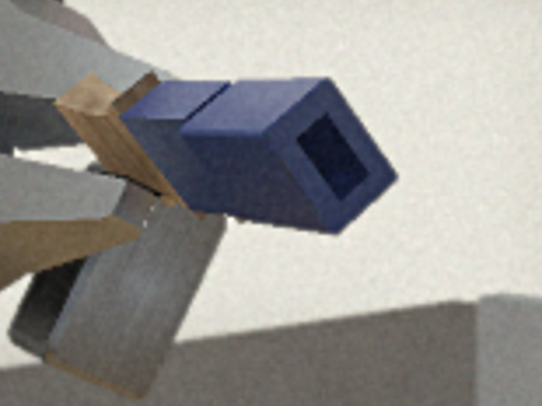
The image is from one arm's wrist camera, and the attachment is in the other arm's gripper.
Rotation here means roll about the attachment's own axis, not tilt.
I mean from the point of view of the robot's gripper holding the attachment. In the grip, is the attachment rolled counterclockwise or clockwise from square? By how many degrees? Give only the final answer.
25° counterclockwise
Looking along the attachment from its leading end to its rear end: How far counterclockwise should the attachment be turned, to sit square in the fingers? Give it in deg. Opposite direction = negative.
25
